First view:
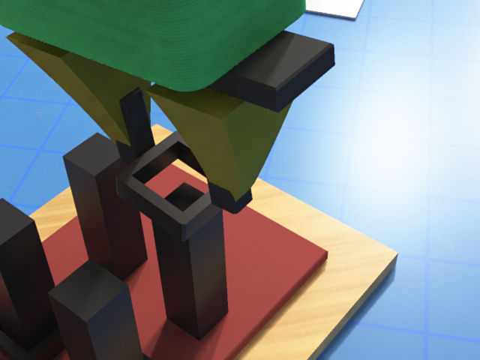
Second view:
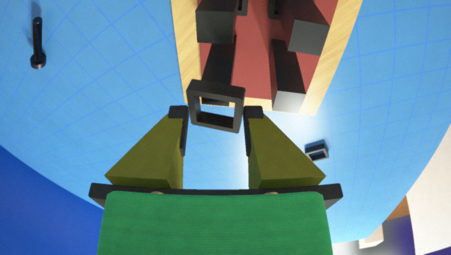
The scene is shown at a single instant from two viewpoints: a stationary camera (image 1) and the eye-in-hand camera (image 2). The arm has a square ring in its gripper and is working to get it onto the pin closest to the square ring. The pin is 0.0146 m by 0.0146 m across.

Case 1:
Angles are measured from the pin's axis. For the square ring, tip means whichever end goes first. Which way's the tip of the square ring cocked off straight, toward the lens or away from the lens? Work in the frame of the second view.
Toward

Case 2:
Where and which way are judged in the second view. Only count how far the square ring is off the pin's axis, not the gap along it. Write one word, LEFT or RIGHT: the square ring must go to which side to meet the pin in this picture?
LEFT

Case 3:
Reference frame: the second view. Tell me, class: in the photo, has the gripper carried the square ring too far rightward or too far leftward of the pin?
It has carried it too far rightward.

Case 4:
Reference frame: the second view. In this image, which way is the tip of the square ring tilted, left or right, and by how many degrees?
Right, 7 degrees

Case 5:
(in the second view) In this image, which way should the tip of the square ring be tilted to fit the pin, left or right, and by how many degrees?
Left, 7 degrees
